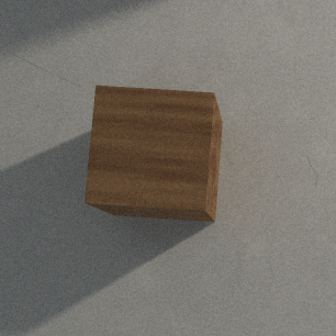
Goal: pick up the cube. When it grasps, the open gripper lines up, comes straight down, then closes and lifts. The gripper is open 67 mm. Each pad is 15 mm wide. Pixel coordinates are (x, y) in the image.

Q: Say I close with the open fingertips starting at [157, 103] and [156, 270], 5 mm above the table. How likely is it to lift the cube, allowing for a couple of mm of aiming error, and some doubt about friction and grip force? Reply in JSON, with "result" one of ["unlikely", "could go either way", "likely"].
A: {"result": "likely"}
